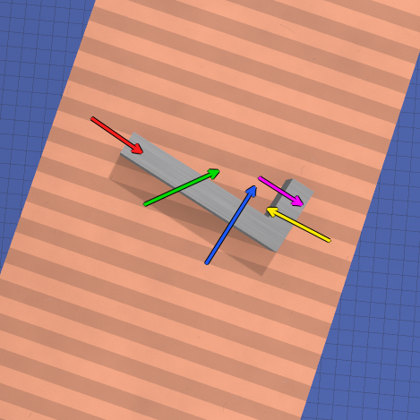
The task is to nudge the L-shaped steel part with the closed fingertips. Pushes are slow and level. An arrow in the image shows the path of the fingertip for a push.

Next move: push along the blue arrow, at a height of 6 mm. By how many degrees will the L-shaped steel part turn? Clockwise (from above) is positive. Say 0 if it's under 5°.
-28
